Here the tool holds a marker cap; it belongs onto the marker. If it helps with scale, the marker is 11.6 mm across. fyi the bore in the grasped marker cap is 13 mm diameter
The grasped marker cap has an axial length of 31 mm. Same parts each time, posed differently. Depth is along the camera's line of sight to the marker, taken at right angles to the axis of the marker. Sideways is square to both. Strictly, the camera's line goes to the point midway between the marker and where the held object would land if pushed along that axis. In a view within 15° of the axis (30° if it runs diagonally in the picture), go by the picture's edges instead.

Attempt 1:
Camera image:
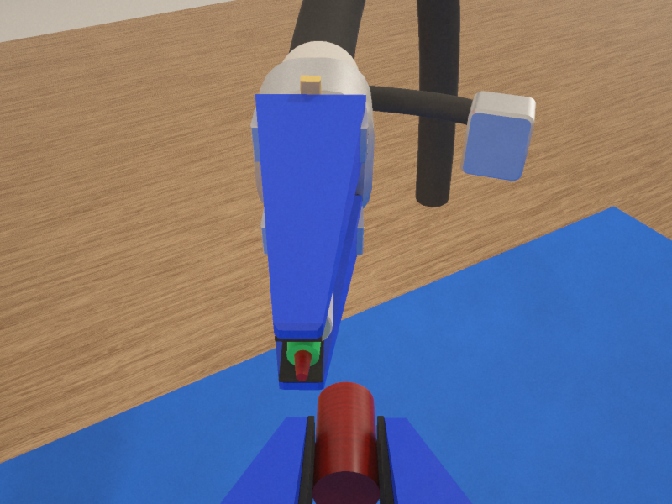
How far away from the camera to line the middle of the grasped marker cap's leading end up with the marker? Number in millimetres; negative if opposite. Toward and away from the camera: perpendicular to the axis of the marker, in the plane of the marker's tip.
6.9
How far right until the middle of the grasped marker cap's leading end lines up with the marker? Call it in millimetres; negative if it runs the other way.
-13.3
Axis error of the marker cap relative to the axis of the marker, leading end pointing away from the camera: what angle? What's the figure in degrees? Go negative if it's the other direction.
9
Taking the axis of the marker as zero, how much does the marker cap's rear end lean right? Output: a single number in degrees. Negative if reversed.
-1
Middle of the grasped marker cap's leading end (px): (345, 402)
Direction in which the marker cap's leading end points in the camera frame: [0.01, -0.49, 0.87]

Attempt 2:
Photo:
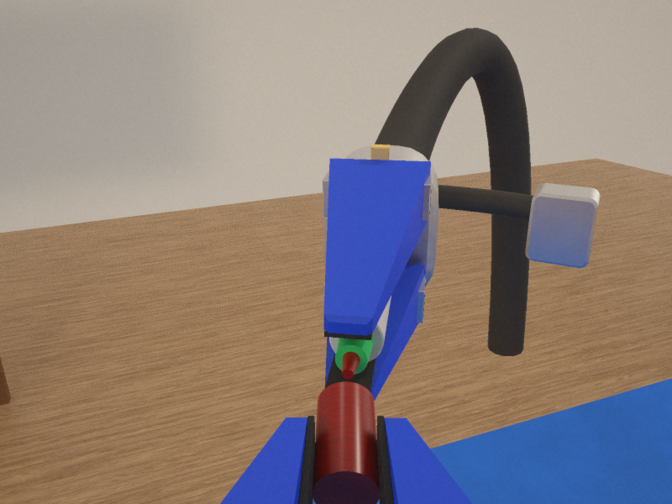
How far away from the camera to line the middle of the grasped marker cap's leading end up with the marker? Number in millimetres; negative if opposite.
-1.6
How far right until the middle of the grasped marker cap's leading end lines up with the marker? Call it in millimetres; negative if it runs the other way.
-1.5
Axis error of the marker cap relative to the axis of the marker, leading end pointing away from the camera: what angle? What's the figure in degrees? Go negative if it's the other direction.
-8
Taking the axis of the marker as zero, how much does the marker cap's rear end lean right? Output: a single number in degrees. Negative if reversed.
10
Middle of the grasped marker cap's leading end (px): (345, 402)
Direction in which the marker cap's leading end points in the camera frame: [0.01, -0.49, 0.87]

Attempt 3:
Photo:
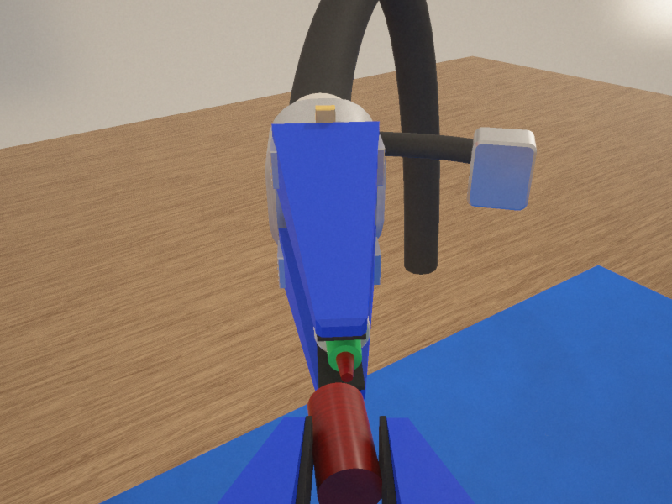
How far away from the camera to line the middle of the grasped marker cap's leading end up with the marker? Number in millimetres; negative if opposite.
-2.2
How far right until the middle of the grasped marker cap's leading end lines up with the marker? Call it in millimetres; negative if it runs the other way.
4.0
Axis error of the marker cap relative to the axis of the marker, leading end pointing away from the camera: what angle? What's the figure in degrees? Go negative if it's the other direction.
1
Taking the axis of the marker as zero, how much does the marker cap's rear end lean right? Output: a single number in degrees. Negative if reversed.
4
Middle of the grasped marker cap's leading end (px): (335, 404)
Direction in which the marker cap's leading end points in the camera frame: [-0.12, -0.46, 0.88]

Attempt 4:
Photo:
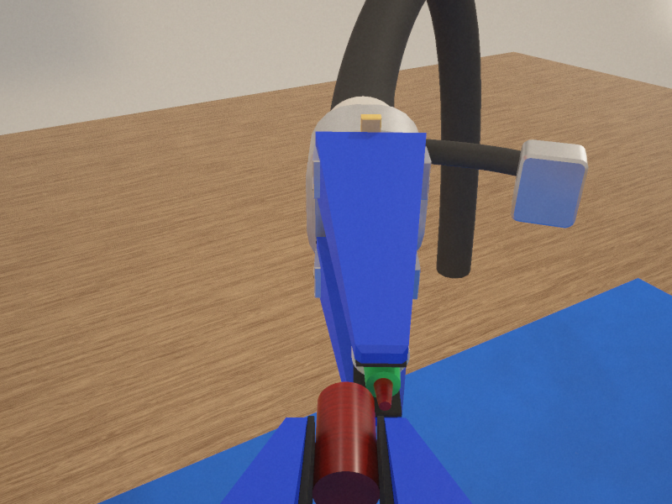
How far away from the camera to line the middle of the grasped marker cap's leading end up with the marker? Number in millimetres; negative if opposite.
2.0
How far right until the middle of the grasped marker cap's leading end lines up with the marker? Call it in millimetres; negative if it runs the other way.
11.1
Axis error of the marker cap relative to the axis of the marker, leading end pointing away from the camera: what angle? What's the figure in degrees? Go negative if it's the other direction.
0
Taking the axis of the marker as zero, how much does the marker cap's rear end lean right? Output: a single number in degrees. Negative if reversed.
0
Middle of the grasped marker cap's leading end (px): (345, 402)
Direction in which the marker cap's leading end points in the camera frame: [0.01, -0.49, 0.87]

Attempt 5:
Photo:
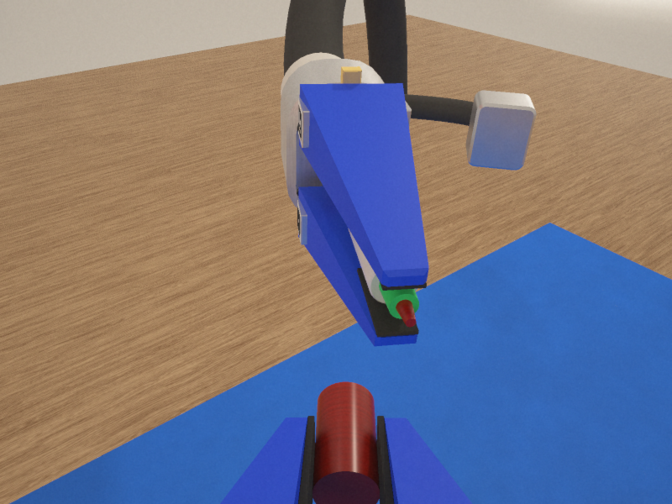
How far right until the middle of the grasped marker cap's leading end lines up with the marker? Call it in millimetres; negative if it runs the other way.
26.0
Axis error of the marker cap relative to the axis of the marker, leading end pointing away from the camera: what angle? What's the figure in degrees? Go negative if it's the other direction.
6
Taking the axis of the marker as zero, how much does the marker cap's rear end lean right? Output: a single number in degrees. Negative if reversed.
-8
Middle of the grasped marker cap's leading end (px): (345, 402)
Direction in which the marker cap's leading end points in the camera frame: [0.01, -0.49, 0.87]

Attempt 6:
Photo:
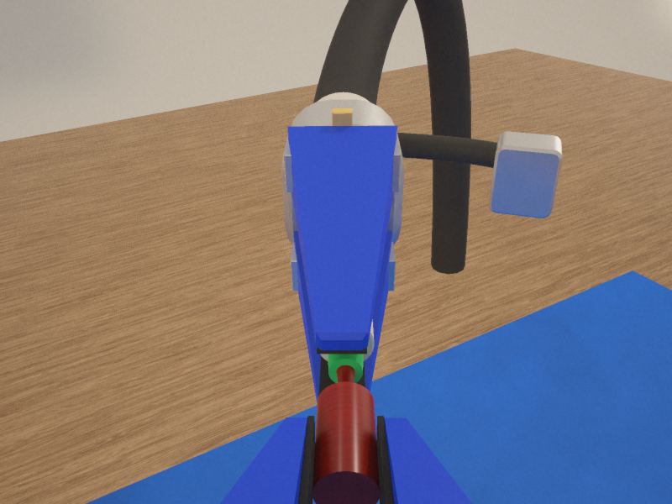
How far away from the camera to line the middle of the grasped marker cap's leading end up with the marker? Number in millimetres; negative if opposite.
0.0
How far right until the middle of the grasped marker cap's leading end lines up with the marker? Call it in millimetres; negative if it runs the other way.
0.0
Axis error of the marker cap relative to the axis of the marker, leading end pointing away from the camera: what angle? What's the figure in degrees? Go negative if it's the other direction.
0
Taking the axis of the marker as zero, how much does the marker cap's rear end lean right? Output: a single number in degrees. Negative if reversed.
0
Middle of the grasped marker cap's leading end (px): (345, 402)
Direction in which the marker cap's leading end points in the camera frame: [0.01, -0.49, 0.87]

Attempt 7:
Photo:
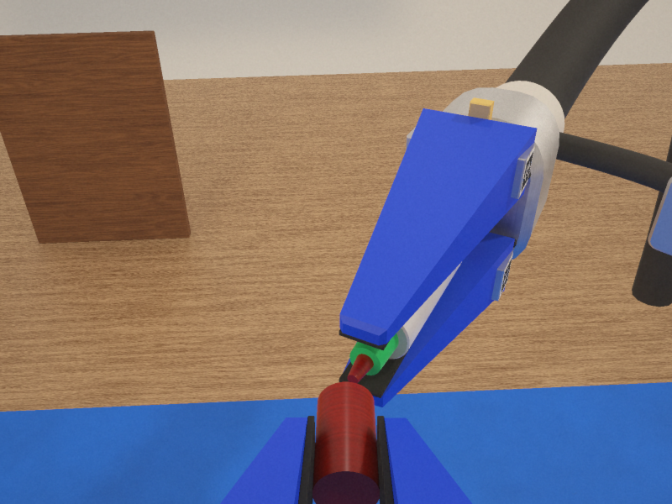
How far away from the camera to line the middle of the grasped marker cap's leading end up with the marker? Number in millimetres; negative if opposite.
-0.7
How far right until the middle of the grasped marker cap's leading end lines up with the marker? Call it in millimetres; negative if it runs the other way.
-2.1
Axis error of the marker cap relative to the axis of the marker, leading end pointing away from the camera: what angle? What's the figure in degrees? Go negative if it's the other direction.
14
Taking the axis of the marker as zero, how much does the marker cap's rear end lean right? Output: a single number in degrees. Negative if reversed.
23
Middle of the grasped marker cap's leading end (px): (345, 402)
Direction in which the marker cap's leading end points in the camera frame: [0.01, -0.49, 0.87]

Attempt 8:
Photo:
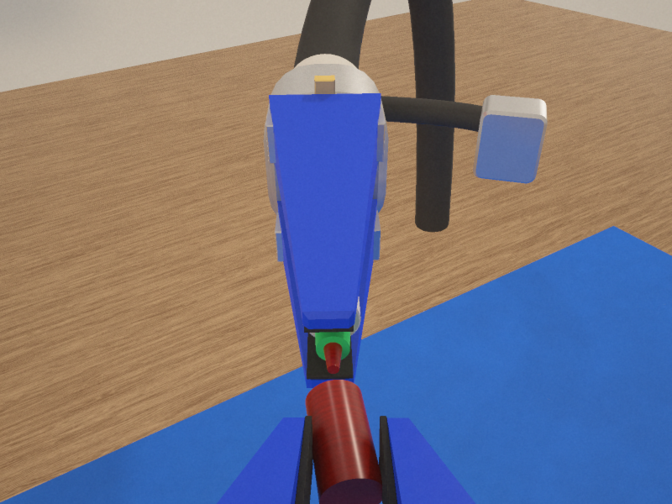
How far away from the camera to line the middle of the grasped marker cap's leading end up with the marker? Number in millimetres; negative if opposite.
-1.9
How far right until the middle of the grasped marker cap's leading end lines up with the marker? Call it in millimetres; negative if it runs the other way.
0.1
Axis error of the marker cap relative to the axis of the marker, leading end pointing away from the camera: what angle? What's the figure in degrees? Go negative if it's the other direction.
-2
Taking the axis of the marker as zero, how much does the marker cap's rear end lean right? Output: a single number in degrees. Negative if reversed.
8
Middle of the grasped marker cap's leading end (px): (333, 398)
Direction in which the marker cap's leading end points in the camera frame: [-0.15, -0.58, 0.80]
